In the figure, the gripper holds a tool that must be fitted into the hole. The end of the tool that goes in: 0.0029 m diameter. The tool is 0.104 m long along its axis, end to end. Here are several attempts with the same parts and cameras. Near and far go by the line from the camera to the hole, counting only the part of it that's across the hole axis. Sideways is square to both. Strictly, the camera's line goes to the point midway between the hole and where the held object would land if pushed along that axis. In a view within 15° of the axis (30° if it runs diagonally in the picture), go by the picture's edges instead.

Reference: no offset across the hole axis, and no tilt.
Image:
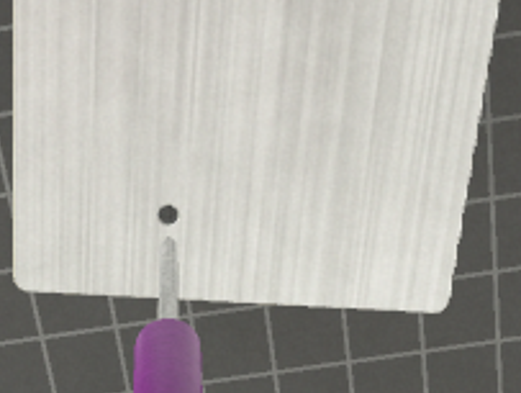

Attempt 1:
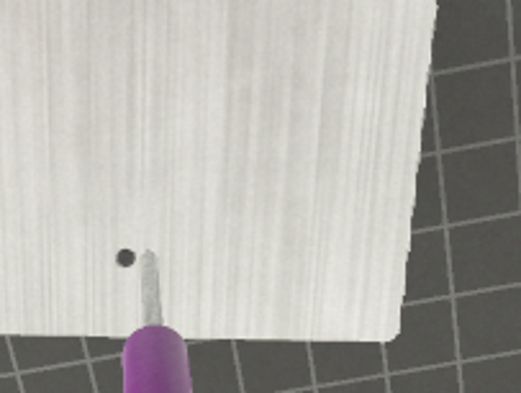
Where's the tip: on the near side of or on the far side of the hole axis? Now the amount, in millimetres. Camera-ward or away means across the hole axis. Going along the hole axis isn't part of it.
8 mm to the near side
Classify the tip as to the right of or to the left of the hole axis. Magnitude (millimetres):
4 mm right
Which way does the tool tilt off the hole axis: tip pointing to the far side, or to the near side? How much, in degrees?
1° to the far side
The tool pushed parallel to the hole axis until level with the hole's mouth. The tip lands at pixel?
[148, 214]
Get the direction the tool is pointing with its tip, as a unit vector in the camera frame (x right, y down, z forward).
[-0.05, -0.51, 0.86]

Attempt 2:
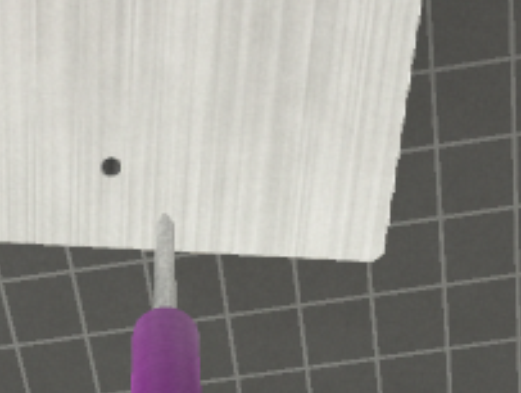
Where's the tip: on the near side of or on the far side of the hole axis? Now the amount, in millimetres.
2 mm to the near side
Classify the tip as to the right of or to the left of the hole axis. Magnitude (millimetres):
9 mm right
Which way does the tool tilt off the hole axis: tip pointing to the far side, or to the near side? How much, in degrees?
0°
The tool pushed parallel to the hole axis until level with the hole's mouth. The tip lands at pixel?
[165, 162]
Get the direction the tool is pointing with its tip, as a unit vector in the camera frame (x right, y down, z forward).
[-0.01, -0.58, 0.82]

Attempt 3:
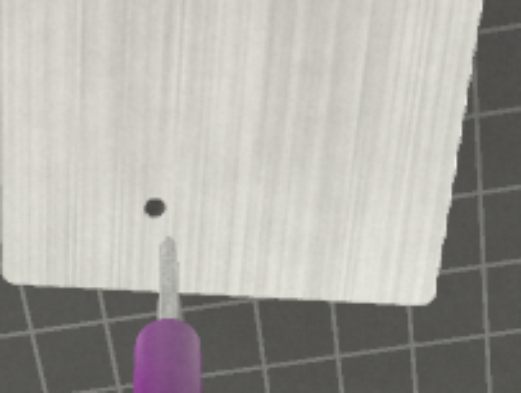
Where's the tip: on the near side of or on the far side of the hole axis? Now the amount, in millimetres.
1 mm to the far side
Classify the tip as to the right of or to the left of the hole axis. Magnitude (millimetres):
2 mm right
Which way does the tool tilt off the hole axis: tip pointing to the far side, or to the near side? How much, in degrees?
0°
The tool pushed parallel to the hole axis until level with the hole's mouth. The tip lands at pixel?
[168, 212]
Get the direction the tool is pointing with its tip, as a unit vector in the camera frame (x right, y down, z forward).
[-0.01, -0.53, 0.85]

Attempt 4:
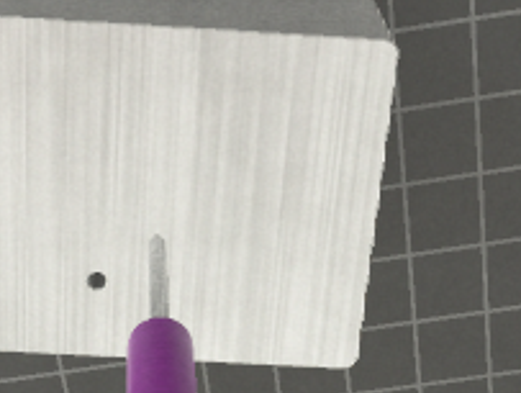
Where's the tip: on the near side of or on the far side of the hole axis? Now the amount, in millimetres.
20 mm to the near side
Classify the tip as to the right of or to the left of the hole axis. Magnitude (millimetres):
10 mm right
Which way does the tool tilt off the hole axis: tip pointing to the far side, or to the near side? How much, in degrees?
0°
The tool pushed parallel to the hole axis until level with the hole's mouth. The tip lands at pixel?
[157, 183]
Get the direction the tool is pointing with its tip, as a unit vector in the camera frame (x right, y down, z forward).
[-0.03, -0.54, 0.84]

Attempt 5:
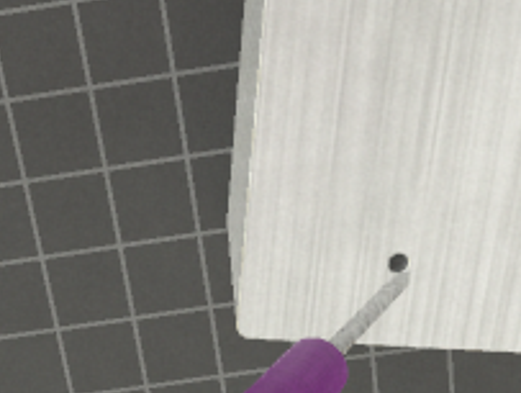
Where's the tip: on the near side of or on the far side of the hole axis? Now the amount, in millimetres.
3 mm to the near side
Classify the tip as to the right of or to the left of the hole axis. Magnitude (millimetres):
1 mm right
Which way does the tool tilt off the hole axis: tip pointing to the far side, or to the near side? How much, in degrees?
13° to the far side
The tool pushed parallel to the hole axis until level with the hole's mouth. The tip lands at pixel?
[399, 246]
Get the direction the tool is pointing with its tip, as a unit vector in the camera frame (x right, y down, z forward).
[0.43, -0.45, 0.79]

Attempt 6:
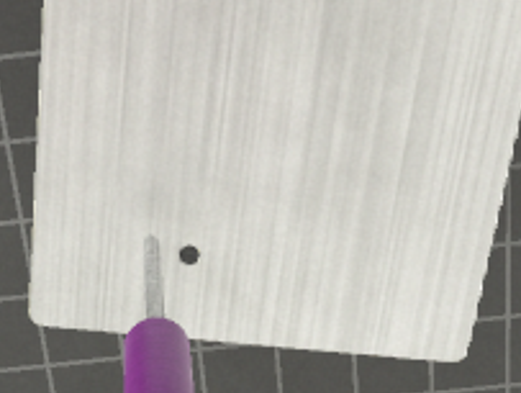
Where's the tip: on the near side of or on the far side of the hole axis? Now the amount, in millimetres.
5 mm to the near side
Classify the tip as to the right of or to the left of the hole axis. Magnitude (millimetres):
6 mm left
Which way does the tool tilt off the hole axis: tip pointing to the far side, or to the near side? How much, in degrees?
0°
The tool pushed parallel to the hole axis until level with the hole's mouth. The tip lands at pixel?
[150, 228]
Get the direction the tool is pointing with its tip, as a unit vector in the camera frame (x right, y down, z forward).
[-0.04, -0.54, 0.84]
